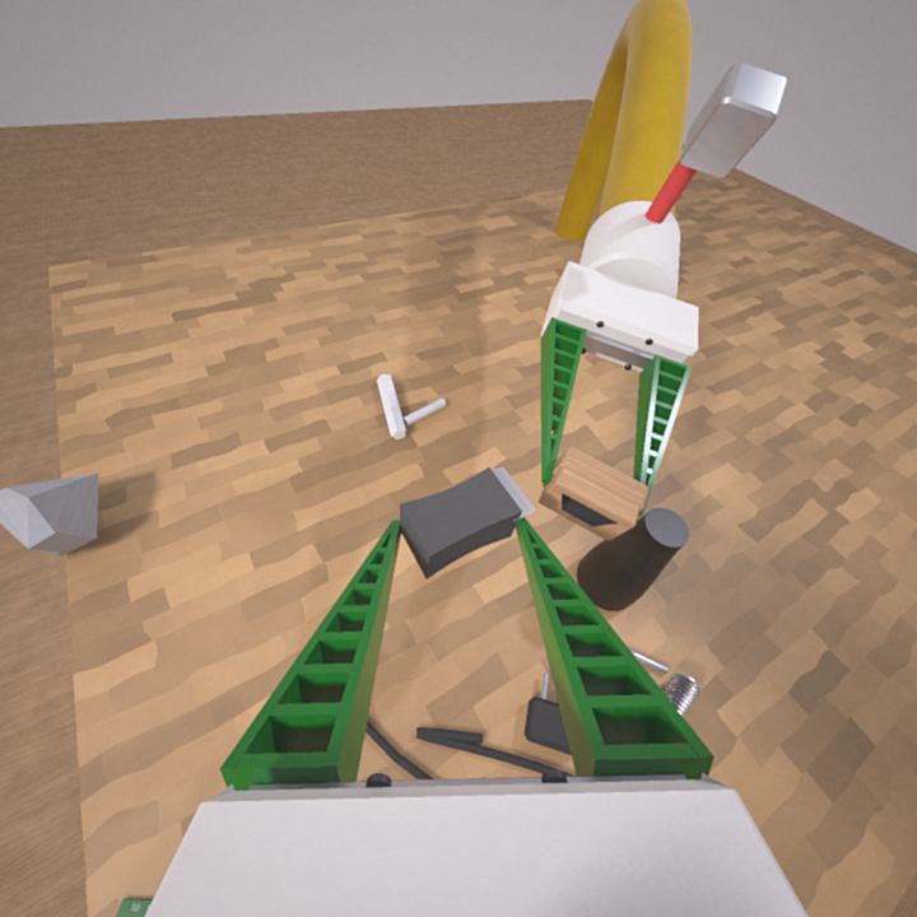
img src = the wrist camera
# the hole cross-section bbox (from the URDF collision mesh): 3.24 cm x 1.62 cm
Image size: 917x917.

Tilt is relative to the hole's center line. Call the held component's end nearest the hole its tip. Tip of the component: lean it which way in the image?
Left

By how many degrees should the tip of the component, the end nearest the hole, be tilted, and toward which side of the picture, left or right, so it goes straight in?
33° to the left

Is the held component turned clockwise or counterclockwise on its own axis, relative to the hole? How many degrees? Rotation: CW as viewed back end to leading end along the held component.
Counterclockwise, 10°

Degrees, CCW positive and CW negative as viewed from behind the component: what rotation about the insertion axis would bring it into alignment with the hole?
-10°

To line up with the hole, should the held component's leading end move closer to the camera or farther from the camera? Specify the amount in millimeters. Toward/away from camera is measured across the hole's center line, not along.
Farther, 19 mm

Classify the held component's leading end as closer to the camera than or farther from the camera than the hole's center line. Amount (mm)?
Closer, 19 mm

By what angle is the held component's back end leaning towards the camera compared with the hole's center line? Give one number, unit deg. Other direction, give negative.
10

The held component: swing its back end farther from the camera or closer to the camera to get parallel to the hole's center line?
Farther

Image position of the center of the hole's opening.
(583, 513)

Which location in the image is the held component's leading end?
(516, 495)

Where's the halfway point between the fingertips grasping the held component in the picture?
(458, 522)

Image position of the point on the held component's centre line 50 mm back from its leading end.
(426, 536)

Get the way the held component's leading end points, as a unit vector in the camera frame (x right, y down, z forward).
[0.86, -0.34, 0.38]

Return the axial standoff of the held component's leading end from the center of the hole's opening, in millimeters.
16 mm

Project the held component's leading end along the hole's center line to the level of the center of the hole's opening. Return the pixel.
(528, 469)
